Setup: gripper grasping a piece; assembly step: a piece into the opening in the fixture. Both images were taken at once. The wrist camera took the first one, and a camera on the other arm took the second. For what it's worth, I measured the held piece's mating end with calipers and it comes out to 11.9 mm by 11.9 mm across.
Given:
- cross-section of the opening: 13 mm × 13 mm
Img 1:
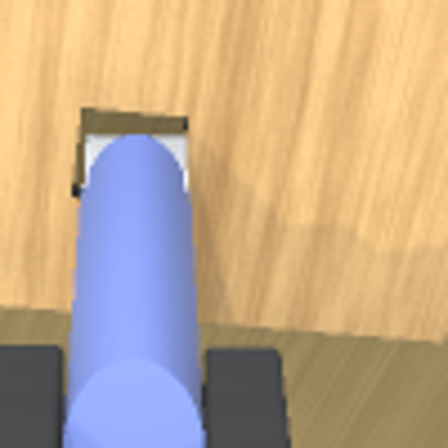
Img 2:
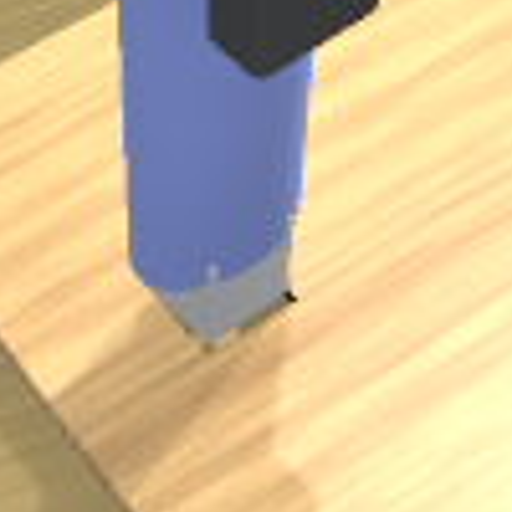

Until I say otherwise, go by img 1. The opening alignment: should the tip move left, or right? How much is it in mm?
1 mm left
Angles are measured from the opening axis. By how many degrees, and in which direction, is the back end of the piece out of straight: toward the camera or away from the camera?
6°, toward the camera
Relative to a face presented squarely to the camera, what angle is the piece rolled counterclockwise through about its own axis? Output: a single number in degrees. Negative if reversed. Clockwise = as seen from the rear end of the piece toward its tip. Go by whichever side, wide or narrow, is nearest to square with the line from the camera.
0
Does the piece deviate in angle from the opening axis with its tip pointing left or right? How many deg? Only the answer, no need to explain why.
1° right
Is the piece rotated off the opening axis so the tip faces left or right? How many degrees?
1° right
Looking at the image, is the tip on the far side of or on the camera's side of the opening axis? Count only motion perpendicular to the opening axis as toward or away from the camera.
Far side
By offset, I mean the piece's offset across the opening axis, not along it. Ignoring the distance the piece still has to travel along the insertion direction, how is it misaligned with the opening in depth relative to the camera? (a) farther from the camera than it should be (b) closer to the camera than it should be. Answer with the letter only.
a
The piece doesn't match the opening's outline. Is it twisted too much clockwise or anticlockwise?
anticlockwise
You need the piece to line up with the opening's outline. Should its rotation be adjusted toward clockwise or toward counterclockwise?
It should be adjusted toward clockwise.
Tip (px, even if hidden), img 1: (135, 172)
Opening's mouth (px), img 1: (129, 158)
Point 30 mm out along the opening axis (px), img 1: (135, 305)
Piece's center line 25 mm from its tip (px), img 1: (135, 274)
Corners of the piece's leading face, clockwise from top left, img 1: (95, 135), (176, 136), (175, 209), (95, 208)
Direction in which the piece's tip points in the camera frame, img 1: [-0.02, -0.56, 0.83]
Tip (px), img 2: (213, 296)
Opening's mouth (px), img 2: (219, 288)
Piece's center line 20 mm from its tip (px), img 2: (216, 178)
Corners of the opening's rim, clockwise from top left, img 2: (141, 277), (234, 223), (298, 299), (205, 355)
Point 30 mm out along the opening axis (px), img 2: (207, 123)
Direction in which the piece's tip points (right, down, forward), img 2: [-0.06, 0.52, 0.86]
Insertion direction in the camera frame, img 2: [0.00, 0.44, 0.90]
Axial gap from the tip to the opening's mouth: 1 mm
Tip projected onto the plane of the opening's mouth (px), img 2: (214, 300)
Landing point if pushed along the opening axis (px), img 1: (135, 169)
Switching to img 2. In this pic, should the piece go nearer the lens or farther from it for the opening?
Farther
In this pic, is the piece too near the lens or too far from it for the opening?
Too near
